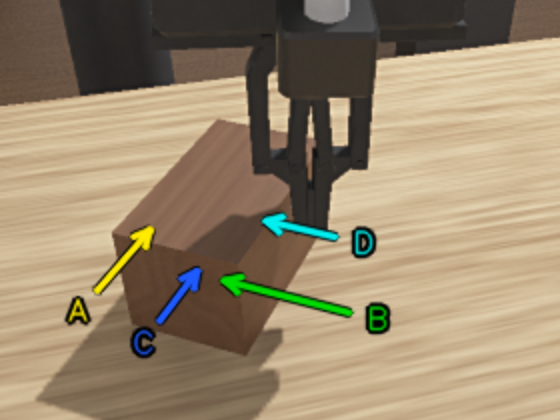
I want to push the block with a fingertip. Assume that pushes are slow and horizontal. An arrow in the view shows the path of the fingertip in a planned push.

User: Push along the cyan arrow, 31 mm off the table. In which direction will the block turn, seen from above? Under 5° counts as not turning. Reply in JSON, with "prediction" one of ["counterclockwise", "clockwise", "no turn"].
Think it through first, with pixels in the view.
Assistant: The push goes from (335, 237) to (265, 220).
In the view, it goes mostly left.
The center of mass is at (230, 229). Projected to the push's height, it's at (230, 224).
The push's line passes above the center of mass.
Pushing left, above the center of mass, turns it counterclockwise.
Answer: {"prediction": "counterclockwise"}
